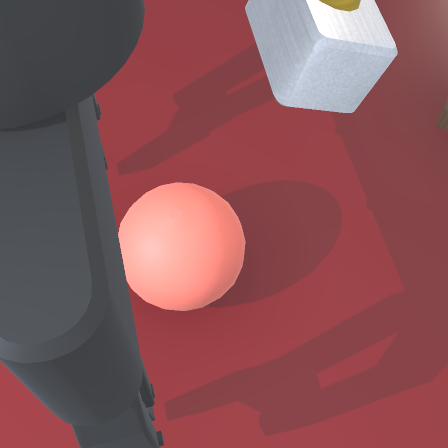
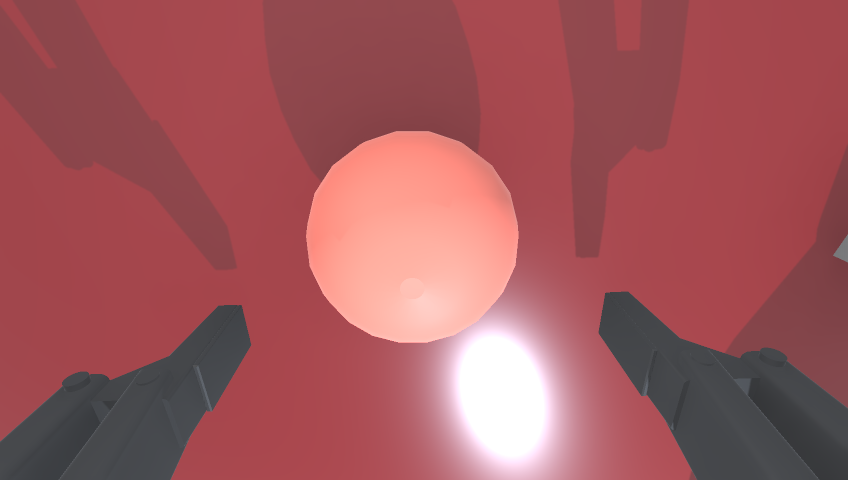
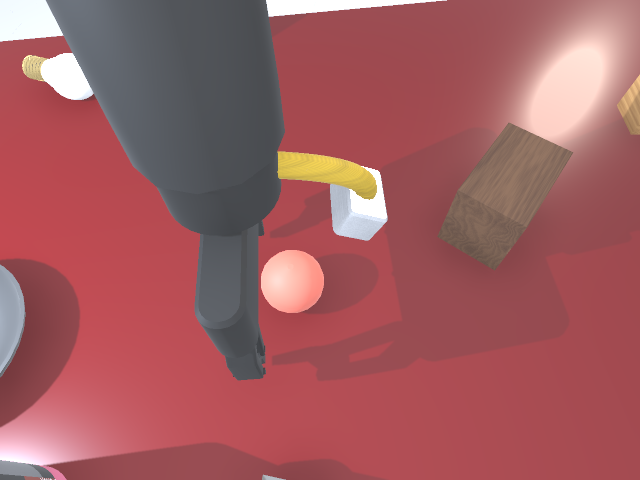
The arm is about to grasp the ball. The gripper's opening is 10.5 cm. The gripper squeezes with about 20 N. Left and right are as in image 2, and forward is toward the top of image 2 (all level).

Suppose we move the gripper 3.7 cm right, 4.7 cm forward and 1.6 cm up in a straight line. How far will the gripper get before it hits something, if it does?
About 4.1 cm
